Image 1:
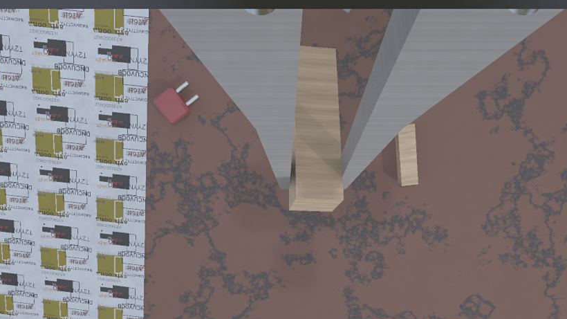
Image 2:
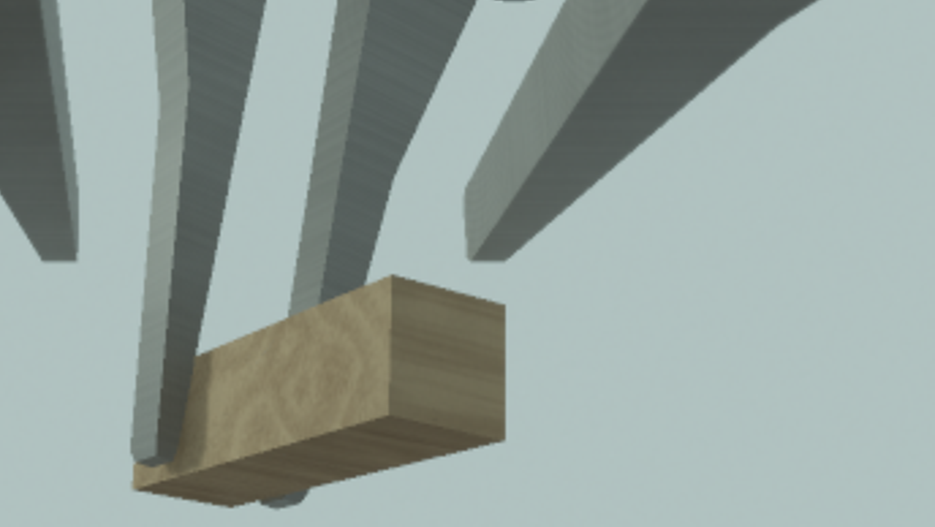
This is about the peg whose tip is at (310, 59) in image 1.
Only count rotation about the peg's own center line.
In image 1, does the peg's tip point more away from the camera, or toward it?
away
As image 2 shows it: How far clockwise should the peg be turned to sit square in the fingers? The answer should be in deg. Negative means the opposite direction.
7
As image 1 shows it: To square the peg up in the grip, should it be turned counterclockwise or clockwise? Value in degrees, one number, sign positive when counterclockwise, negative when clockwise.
7
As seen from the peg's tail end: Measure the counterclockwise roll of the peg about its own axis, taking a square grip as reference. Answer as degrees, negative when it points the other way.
-7
